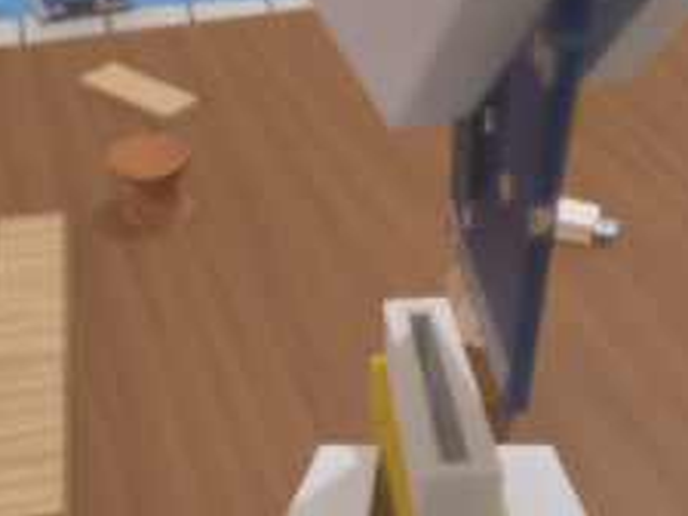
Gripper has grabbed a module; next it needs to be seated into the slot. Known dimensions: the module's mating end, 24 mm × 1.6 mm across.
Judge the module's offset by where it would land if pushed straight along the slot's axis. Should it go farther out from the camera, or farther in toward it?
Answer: Farther in toward the camera, 1 mm.

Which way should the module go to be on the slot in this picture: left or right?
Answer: left

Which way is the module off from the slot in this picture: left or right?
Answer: right

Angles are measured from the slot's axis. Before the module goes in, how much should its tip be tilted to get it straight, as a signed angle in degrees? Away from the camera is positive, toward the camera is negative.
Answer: -10°

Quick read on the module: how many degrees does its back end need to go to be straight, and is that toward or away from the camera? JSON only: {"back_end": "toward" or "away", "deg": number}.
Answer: {"back_end": "away", "deg": 10}

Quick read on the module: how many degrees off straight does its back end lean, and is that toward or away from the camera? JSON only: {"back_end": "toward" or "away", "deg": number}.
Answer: {"back_end": "toward", "deg": 10}

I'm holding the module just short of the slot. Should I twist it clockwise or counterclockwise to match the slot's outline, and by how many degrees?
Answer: Clockwise, 2 degrees.

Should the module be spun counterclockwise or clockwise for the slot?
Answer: Clockwise

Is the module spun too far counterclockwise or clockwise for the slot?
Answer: Counterclockwise
